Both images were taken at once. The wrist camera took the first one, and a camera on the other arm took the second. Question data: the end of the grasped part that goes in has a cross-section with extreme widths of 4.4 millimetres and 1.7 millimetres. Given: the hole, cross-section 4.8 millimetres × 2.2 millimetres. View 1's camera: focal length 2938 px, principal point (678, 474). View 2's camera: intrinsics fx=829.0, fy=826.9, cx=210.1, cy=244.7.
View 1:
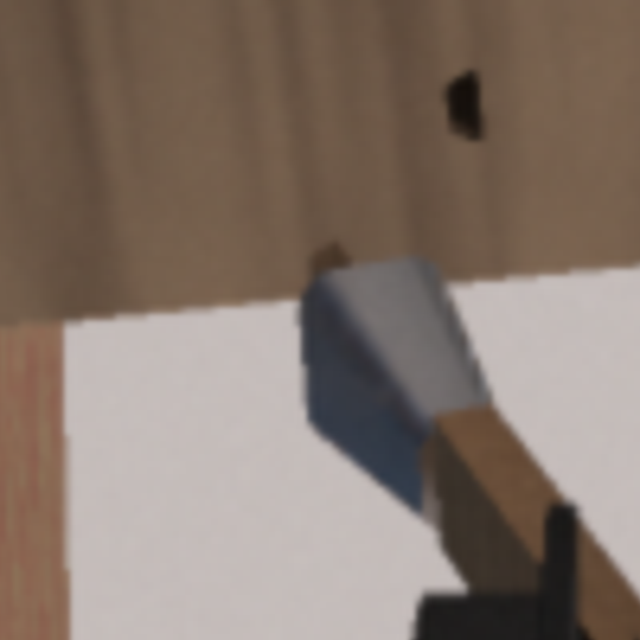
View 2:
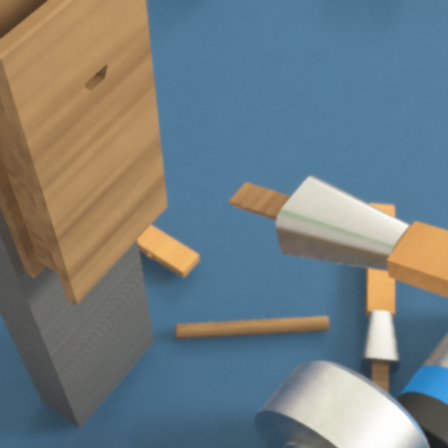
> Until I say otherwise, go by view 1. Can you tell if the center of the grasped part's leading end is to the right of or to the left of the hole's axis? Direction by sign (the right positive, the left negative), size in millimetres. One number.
-8.5
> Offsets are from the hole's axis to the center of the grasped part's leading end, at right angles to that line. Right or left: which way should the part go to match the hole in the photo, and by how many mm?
Right, 8.5 mm
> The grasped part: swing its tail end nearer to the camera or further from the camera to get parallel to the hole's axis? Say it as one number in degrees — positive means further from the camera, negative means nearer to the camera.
0
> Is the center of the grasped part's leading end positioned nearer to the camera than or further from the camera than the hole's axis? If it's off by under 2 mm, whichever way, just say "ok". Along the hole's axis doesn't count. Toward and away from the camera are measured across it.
ok
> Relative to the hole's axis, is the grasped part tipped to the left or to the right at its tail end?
Right
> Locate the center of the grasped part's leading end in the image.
(325, 277)
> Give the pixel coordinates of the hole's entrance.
(463, 107)
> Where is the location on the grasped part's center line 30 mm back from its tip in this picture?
(499, 522)
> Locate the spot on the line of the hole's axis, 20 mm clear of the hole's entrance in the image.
(475, 231)
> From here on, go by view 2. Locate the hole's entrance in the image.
(96, 79)
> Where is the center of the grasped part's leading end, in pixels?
(238, 195)
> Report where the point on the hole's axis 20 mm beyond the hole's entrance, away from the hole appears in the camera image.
(211, 142)
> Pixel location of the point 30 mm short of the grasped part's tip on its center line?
(439, 260)
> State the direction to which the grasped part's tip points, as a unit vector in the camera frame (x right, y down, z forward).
[-0.79, -0.29, 0.54]
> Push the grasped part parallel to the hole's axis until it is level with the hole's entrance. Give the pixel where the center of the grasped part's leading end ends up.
(104, 120)
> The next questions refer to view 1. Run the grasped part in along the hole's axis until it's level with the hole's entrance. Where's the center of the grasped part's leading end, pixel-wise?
(328, 120)
